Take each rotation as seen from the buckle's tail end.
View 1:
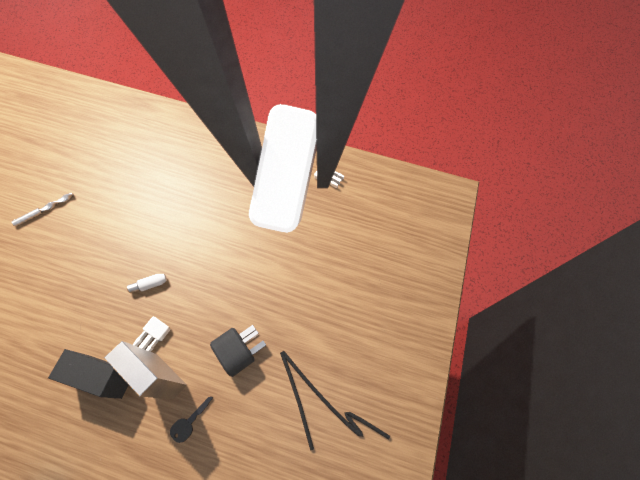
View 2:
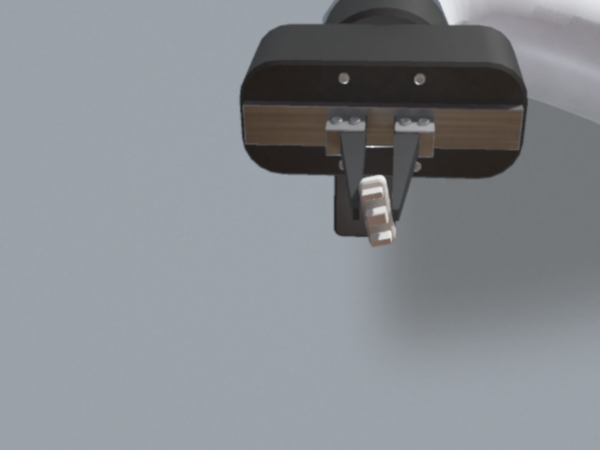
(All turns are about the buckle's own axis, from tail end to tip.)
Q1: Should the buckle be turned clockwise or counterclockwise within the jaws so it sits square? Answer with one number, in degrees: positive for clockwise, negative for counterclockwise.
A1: -13
